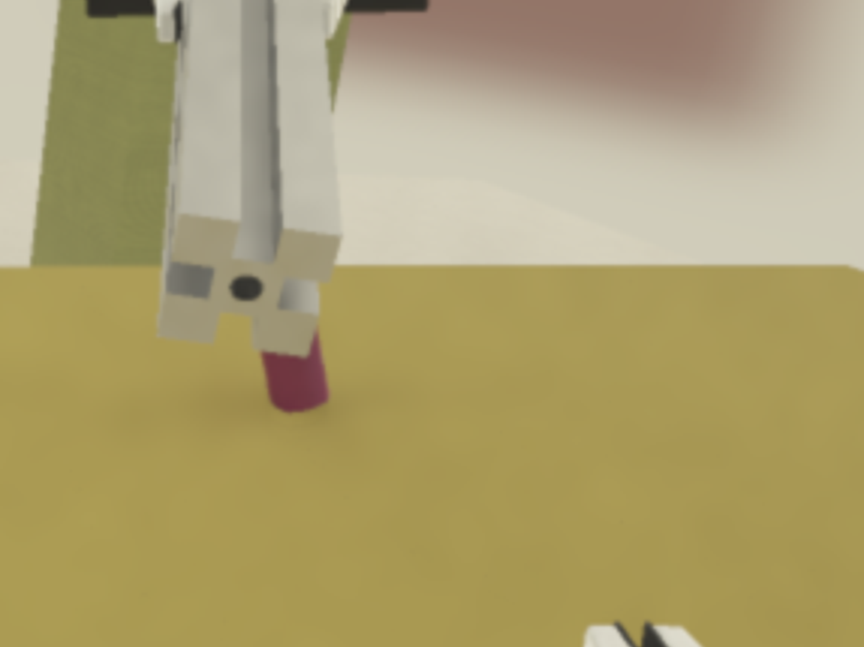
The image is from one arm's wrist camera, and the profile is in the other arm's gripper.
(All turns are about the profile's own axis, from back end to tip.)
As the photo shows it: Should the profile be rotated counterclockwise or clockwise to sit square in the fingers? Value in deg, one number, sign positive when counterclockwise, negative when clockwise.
11
